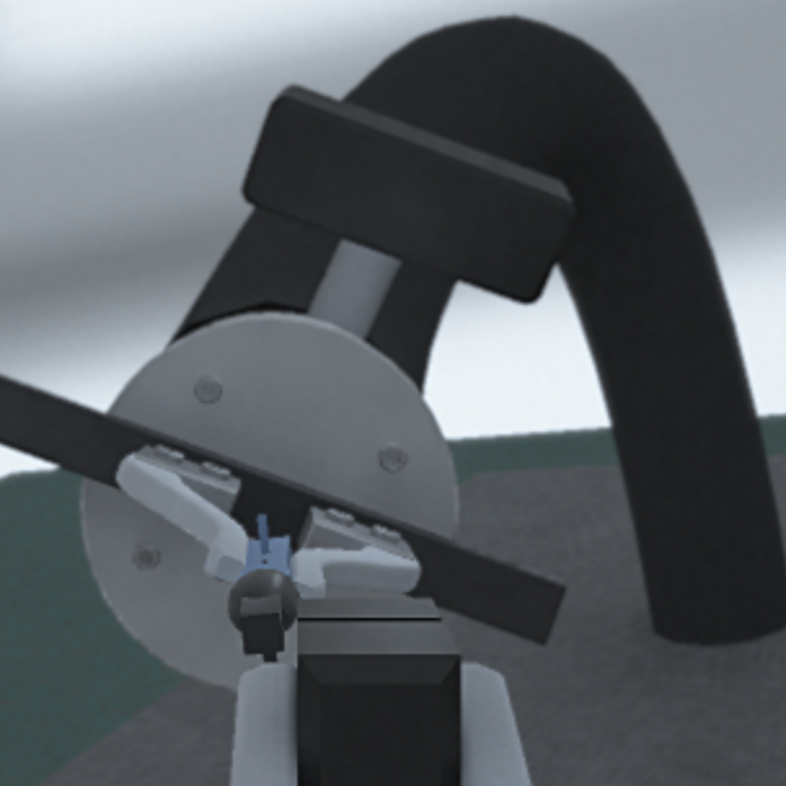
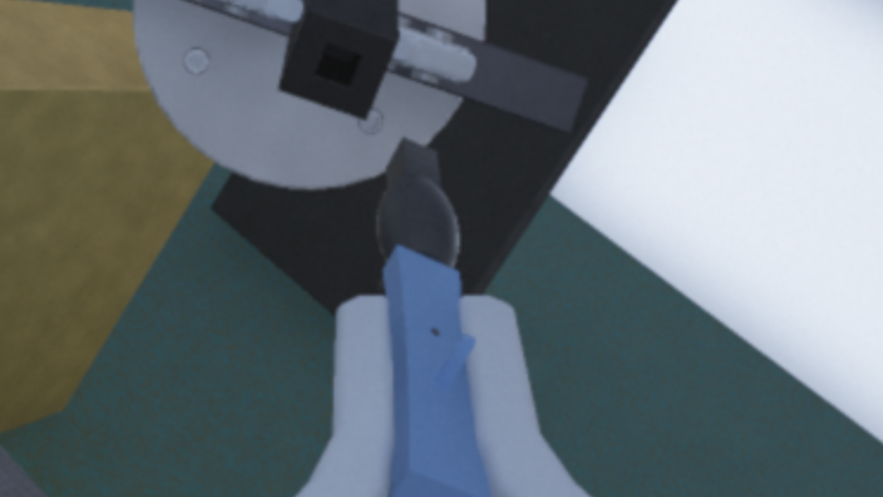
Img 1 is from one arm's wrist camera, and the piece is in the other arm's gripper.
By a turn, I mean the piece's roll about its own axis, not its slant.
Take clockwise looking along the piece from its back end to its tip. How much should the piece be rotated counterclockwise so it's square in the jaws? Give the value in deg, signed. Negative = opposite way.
26
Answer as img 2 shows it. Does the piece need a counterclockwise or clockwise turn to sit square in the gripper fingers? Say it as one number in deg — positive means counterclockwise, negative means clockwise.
26
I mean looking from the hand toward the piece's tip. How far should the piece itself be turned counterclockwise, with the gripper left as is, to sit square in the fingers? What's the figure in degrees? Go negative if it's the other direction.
26
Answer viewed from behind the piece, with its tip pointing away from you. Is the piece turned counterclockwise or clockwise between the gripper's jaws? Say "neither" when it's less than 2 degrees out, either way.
Clockwise
